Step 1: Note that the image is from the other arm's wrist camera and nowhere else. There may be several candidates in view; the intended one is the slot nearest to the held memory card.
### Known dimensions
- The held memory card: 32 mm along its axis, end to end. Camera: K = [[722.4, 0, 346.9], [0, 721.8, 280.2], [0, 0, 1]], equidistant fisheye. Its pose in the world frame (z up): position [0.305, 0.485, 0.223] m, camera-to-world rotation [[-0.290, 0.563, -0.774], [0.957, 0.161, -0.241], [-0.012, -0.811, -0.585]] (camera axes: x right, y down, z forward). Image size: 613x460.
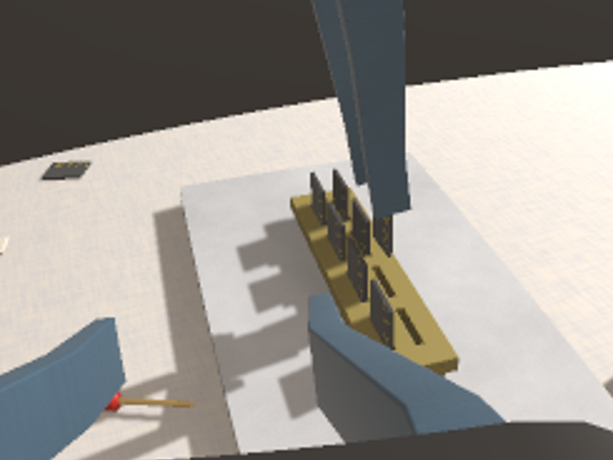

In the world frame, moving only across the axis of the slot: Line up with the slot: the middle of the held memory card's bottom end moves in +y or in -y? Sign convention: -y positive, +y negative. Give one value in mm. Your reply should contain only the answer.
-1
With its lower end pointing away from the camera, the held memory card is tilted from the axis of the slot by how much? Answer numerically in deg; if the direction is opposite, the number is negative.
-10.0
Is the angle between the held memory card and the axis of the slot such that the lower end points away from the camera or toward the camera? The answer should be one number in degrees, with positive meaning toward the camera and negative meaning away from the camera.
10.0
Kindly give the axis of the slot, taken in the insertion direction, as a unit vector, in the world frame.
[0.00, 0.00, -1.00]
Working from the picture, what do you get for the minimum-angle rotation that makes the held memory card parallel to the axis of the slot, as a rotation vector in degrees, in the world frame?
[-2, 10, 0]
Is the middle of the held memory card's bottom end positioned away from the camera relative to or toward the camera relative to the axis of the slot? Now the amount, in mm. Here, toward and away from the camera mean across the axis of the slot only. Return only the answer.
Away, 1 mm
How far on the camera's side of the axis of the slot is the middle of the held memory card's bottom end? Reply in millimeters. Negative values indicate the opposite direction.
-1
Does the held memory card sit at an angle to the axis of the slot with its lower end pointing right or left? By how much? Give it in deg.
Left, 0.5°
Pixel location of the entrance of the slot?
(383, 280)
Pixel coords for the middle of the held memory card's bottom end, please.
(382, 246)
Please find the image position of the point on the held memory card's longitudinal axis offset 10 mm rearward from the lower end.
(382, 225)
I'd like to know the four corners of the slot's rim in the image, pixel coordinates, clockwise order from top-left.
(370, 266), (377, 265), (395, 295), (388, 297)
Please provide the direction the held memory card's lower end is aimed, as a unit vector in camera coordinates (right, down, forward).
[-0.01, 0.90, 0.44]
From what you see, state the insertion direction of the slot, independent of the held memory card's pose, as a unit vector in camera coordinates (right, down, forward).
[0.01, 0.81, 0.59]
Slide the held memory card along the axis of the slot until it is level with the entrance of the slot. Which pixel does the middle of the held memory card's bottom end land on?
(381, 279)
